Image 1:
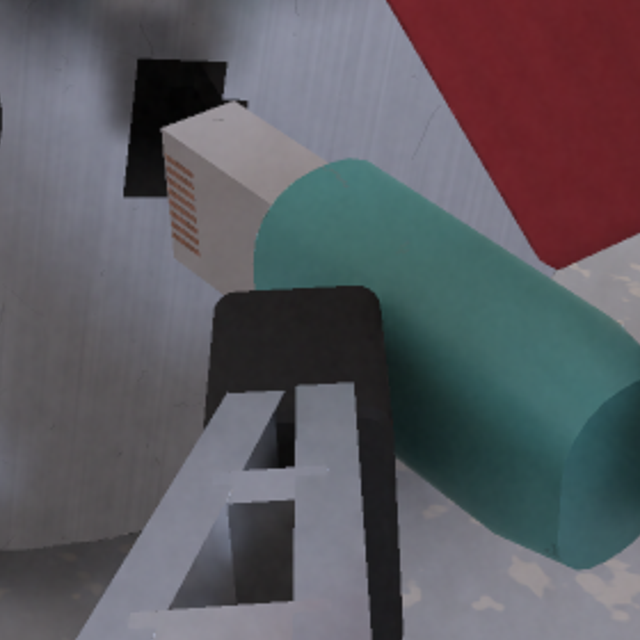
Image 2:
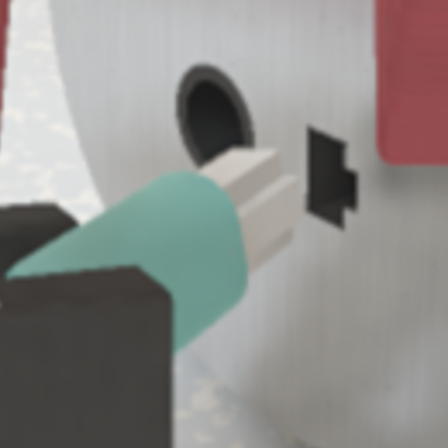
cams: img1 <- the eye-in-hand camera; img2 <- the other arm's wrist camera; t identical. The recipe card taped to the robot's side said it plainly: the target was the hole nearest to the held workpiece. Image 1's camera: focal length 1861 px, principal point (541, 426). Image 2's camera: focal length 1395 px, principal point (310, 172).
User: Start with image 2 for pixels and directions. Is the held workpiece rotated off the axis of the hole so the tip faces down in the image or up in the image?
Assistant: up
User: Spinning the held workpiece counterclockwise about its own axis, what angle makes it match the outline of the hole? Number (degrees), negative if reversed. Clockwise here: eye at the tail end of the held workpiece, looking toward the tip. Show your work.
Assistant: Across its tip, its midline runs from (256, 149) to (271, 238)
Matched to the hole, that would run from (265, 150) to (262, 237)
So it's rolled about 12° counterclockwise
Answer: -12
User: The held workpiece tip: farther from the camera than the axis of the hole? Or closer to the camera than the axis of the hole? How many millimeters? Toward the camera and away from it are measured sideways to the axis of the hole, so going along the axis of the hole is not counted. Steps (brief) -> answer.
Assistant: Image 2: tip at (263, 194), hole at (325, 178)
Image 1: tip at (201, 178), hole at (174, 130)
Let g be the gap along the axis, d the offset away from image 2's camera, and s the offset downward in image 2
s ≈ -0.8 mm
In image 2 it looks 7.8 mm out along the axis: 0.78 g + 0.62 d = 7.8
In image 1 it looks 0.0 mm across the axis (right is positive): -1.0 d = 0.0
Solving: g = 10.0 mm, d = 0.0 mm
Answer: 0.0 mm
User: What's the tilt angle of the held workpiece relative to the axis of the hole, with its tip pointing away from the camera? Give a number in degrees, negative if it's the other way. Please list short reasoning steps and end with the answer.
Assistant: If it were straight, the held workpiece would be seen about 54° from end-on
It's seen about 37° from end-on
Its tail end leans 54 - 37 = 17° closer to the camera, so its tip points farther from the camera
Answer: +17
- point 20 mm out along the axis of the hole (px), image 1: (241, 249)
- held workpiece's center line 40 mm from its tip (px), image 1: (555, 428)
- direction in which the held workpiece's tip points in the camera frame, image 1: [-0.68, -0.48, 0.55]
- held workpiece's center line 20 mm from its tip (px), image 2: (175, 257)
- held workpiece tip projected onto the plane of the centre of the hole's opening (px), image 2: (323, 172)
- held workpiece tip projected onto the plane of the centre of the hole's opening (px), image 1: (170, 122)
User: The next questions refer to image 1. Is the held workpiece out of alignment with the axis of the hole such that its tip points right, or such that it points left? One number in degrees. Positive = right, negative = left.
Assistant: -18
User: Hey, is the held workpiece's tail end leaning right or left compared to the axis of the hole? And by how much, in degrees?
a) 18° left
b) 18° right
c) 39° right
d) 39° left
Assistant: b
